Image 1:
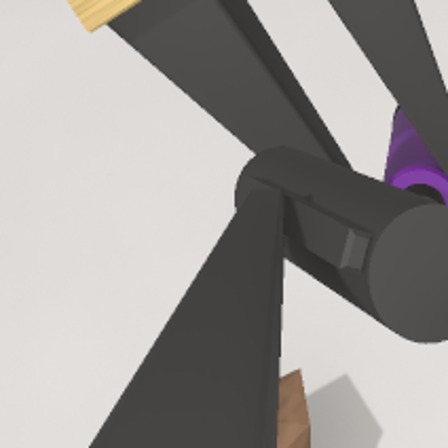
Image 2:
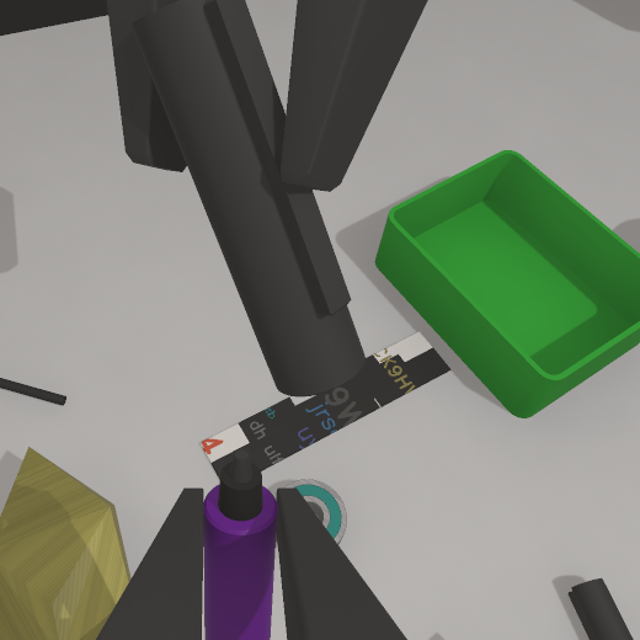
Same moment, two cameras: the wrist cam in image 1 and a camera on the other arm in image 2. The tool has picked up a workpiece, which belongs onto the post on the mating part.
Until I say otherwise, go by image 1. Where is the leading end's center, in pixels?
(279, 194)
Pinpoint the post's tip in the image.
(420, 226)
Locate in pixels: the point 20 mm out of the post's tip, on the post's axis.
(419, 259)
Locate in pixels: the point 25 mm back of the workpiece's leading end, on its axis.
(341, 226)
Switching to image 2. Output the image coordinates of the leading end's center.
(320, 371)
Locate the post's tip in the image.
(241, 454)
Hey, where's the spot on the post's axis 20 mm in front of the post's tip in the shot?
(243, 364)
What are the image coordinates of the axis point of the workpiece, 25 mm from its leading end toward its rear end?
(257, 205)
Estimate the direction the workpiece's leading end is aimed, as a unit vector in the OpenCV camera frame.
[0.36, 0.89, 0.27]
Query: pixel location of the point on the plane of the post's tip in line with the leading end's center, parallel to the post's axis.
(306, 539)
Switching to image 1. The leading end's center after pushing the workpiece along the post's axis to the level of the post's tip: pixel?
(303, 152)
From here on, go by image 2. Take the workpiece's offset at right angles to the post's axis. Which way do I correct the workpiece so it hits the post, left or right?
left
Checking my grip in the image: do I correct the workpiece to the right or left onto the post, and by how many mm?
Left, 11.7 mm
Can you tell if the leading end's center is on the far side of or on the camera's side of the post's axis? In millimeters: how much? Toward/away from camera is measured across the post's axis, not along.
18.4 mm to the camera's side
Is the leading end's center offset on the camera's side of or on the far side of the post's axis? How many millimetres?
18.4 mm to the camera's side
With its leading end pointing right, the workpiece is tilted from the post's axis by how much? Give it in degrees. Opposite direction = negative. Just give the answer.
22
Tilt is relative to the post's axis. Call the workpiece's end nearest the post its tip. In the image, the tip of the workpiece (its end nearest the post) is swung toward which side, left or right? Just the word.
right
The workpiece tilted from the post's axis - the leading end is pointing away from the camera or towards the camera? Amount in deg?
8° towards
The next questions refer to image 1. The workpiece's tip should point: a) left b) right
b
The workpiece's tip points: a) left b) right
a
